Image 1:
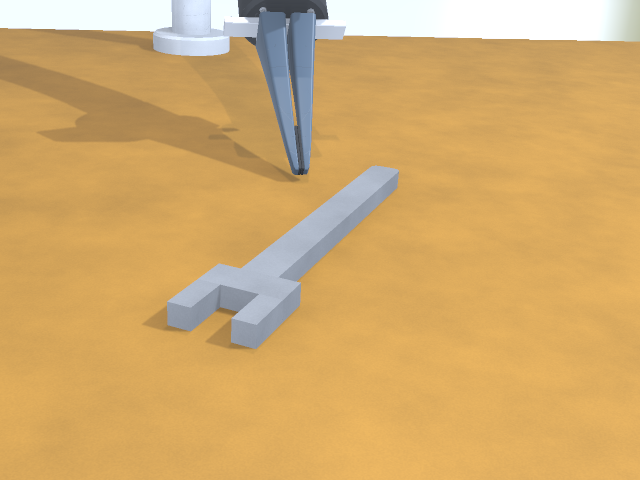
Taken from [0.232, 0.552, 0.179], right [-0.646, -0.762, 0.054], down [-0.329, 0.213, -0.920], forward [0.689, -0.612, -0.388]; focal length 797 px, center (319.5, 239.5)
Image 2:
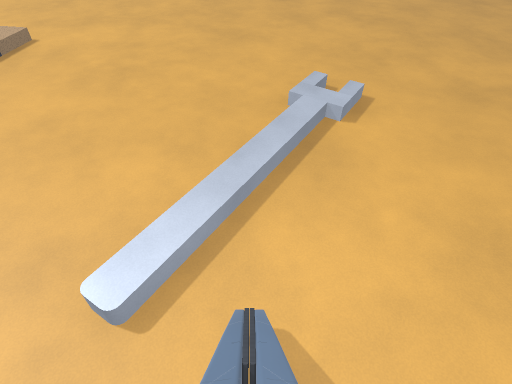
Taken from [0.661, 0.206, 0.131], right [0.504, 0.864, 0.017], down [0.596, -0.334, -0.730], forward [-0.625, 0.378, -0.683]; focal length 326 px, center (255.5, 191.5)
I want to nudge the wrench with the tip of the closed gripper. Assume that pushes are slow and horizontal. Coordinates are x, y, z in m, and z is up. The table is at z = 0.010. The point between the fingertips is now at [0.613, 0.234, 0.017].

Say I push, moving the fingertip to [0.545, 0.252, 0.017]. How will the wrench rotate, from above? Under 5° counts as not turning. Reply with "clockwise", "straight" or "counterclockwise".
clockwise

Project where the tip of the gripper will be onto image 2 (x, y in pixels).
[216, 189]

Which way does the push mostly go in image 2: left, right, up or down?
up

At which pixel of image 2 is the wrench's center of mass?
[271, 145]

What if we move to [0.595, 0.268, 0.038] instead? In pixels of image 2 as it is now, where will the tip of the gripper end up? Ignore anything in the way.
[303, 211]
